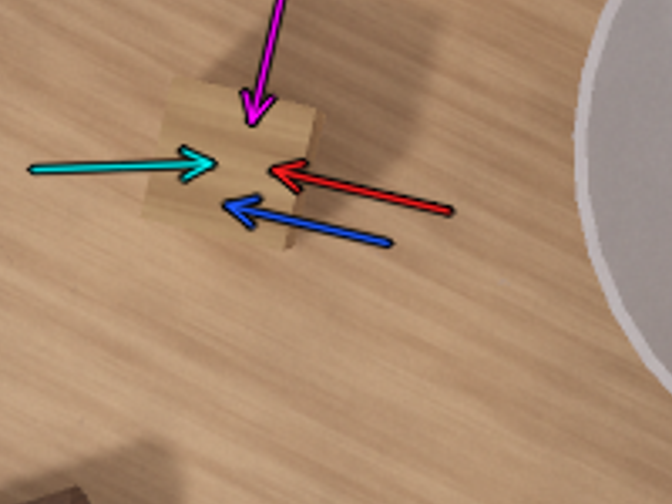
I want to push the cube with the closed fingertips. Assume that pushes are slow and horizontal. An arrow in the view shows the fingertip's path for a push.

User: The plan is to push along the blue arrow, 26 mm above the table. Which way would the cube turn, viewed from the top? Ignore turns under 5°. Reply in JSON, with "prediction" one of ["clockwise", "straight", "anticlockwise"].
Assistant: {"prediction": "clockwise"}
